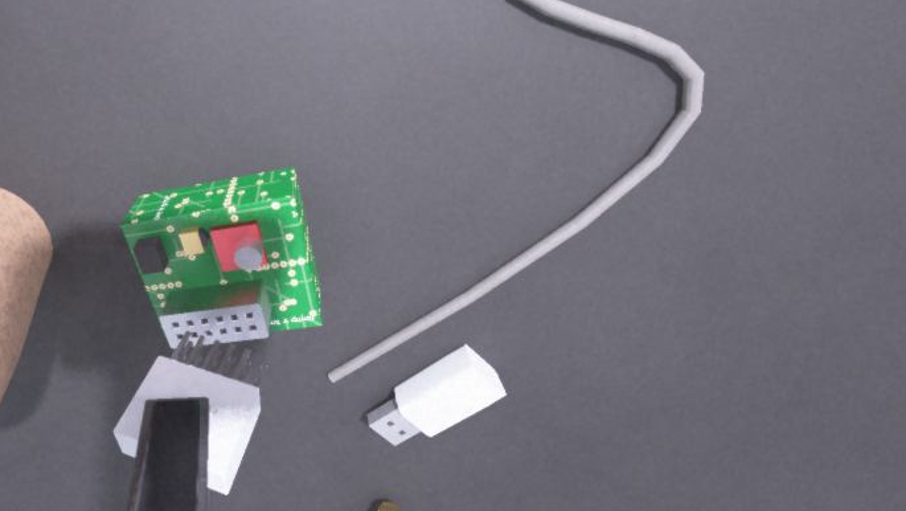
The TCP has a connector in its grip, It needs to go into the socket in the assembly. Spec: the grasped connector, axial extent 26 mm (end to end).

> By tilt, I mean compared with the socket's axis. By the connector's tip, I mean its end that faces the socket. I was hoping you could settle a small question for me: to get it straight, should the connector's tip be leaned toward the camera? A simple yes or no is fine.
No
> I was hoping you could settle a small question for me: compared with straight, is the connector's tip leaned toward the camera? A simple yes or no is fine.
Yes
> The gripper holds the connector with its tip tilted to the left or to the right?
The tip is tilted to the right.
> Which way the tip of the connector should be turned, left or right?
It should be turned to the left.
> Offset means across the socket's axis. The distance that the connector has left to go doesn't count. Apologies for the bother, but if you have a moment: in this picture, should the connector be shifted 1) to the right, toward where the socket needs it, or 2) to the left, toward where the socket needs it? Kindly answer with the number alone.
2
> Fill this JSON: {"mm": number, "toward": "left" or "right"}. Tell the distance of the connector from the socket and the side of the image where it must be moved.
{"mm": 3.6, "toward": "left"}
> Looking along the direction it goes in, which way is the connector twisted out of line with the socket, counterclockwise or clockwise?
It's twisted 13° clockwise out of line.
